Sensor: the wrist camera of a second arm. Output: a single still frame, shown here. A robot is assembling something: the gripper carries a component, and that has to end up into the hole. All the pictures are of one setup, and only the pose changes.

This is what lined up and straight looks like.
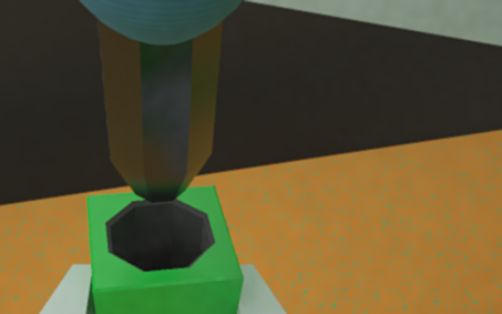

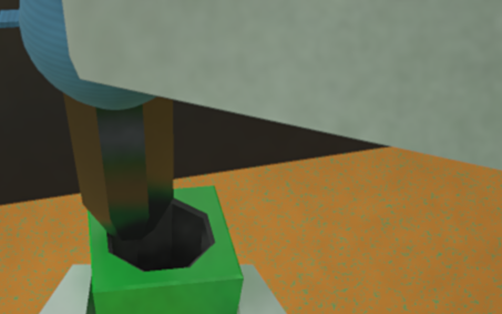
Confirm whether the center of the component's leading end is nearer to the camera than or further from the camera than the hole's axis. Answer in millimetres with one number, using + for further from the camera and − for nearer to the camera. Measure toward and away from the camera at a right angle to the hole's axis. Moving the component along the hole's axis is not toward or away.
1

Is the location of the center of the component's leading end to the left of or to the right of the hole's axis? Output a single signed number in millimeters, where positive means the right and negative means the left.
-4

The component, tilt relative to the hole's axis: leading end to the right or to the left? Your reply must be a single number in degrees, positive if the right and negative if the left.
1
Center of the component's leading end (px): [130, 225]
